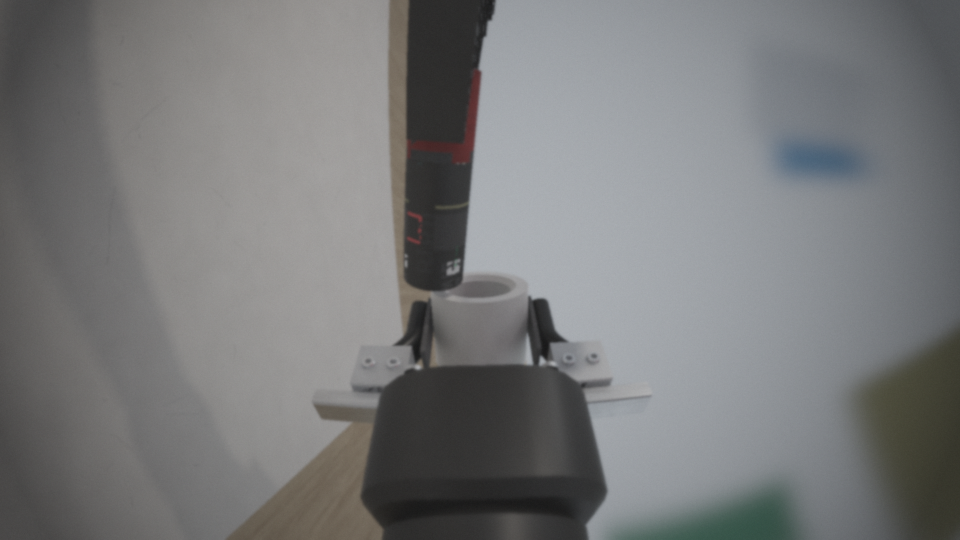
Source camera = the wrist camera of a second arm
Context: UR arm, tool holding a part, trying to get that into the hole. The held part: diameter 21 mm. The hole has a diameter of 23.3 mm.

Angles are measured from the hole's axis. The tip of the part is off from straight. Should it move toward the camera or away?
toward

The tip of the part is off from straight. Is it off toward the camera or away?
away

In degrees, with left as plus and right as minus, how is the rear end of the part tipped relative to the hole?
-6°

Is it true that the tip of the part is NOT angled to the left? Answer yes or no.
no

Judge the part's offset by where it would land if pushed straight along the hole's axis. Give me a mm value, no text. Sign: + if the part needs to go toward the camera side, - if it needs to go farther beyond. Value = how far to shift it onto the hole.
-4

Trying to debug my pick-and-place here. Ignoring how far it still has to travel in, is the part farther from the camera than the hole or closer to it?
Closer

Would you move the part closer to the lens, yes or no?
No

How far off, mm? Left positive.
16 mm

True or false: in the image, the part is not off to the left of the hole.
False
